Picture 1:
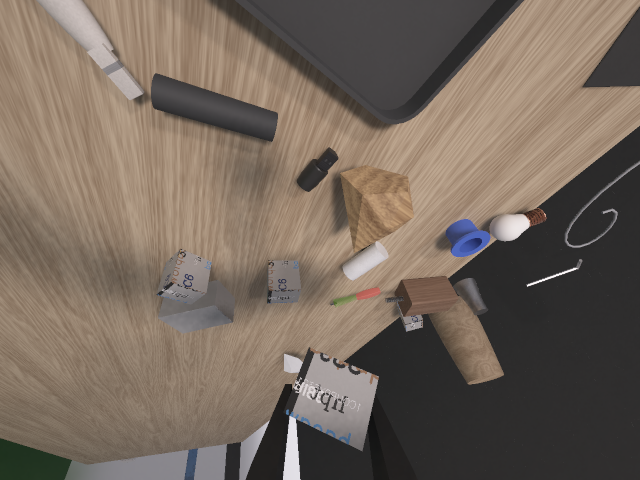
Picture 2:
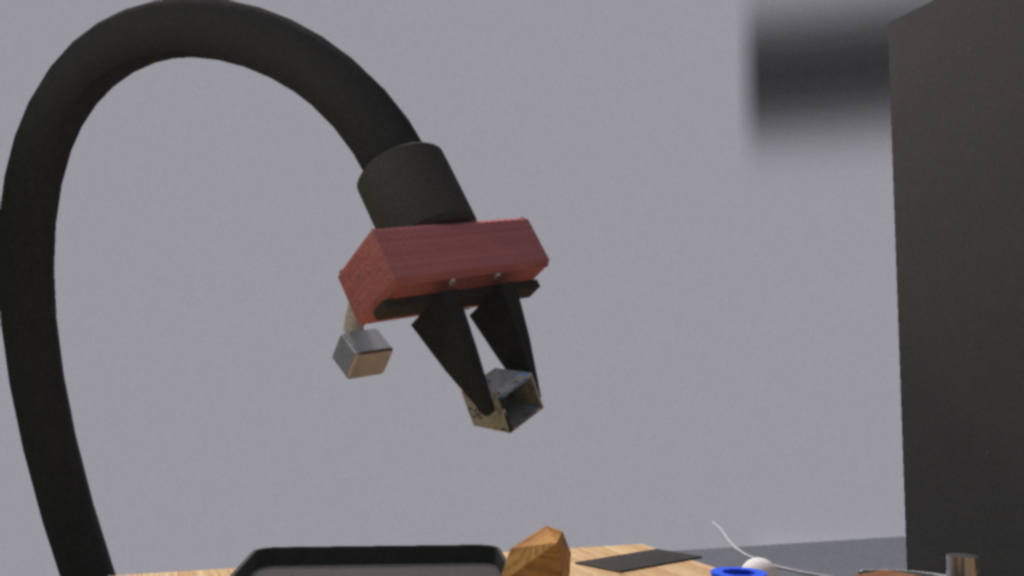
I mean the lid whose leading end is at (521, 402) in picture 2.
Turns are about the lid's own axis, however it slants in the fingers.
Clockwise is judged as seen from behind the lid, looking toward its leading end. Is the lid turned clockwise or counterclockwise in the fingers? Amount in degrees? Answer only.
19.6° clockwise
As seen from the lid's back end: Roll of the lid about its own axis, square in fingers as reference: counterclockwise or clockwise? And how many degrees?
19.6° clockwise
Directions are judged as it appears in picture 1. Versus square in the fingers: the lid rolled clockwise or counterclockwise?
Clockwise
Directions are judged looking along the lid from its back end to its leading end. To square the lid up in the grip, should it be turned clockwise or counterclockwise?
Counterclockwise
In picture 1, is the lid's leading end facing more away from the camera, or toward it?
Away
